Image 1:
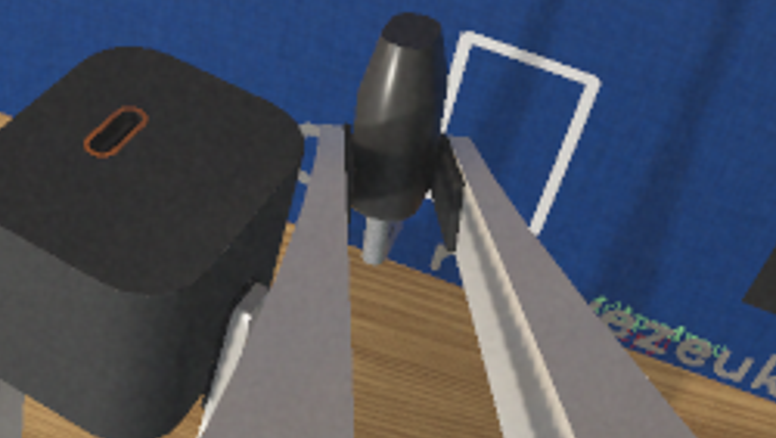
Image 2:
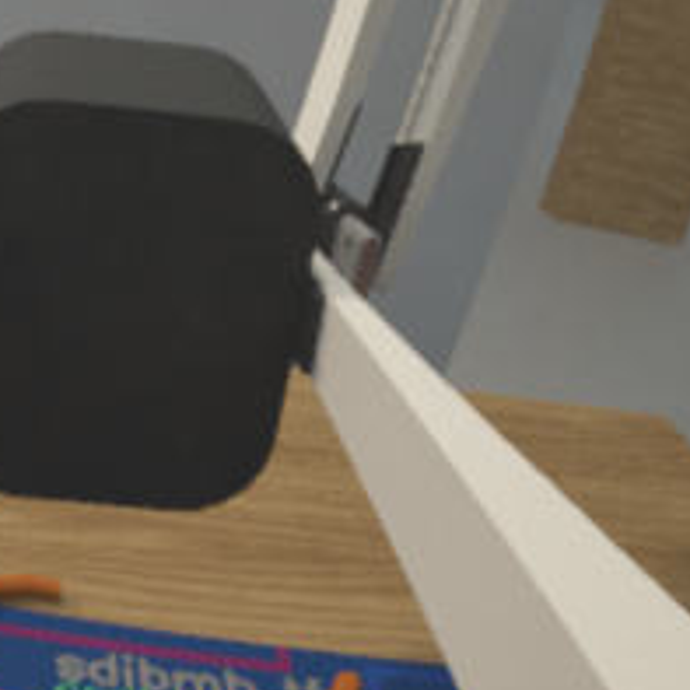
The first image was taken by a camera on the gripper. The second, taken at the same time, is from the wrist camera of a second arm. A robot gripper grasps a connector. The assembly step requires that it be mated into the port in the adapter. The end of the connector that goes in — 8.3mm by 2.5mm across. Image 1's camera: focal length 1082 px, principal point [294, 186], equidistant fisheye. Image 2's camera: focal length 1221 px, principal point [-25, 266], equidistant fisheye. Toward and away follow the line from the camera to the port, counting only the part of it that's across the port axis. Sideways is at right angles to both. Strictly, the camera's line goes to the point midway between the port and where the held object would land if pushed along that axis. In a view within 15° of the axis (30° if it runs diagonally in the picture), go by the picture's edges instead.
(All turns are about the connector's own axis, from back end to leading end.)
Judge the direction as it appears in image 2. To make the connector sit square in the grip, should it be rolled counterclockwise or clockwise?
Clockwise

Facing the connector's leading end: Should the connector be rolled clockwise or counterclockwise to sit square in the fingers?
Clockwise

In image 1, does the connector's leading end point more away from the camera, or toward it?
Away
